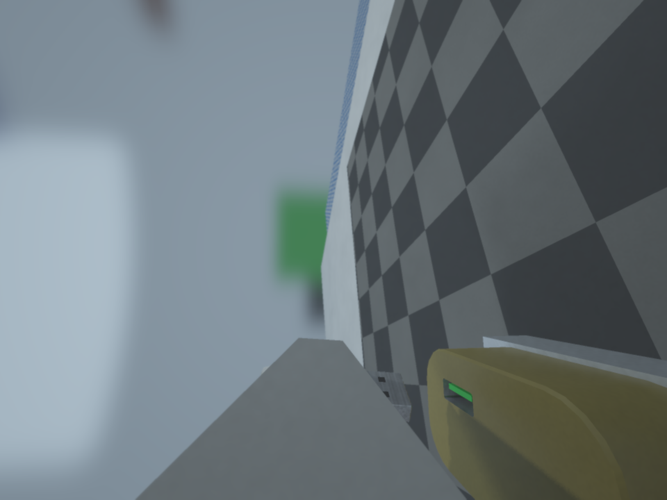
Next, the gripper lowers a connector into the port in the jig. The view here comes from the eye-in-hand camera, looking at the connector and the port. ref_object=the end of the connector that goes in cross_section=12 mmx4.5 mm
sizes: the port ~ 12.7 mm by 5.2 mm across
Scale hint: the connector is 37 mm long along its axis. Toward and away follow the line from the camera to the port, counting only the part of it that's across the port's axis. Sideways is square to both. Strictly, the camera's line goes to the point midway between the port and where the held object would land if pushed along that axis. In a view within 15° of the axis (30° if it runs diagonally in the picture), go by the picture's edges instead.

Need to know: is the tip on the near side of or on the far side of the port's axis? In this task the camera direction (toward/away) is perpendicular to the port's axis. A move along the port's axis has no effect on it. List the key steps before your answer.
Tip at (404, 395), port at (456, 396)
Gap along the axis ≈ 12.8 mm
Pushed straight in, it lands at (451, 393)
Its miss has a component of 4.3 px to the far side
Scale that way ≈ 2.03 px/mm
Offset = 4.3 / 2.03 = 2.1 mm
=> Far side
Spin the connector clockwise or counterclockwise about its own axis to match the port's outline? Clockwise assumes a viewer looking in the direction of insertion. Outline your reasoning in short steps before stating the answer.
Across its tip, its midline runs from (403, 403) to (406, 388)
Matched to the port, that would run from (404, 405) to (405, 386)
So it's rolled about 22° clockwise
=> Counterclockwise
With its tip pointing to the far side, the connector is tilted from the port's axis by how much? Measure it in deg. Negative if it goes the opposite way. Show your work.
If it were straight, the connector would be seen about 69° from end-on
It's seen about 75° from end-on
Its tail end leans 75 - 69 = 6° to the far side, so its tip points to the near side
=> -6
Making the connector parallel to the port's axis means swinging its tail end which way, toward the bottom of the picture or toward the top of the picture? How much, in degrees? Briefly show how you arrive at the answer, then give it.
Tip at (404, 395)
10 mm back along its center line: (365, 393)
If it were straight, that would be at (366, 397)
The difference has a component of 4.9 px toward the top of the picture
At about 4.48 px/mm, that's 4.9 / 4.48 = 1.1 mm
Its tail end leans asin(1.1 / 10) = 6° that way, so its tip points toward the bottom of the picture
=> Down, 6 deg
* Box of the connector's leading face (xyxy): [398, 372, 412, 422]
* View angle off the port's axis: 61 deg
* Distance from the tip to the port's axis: 2.2 mm
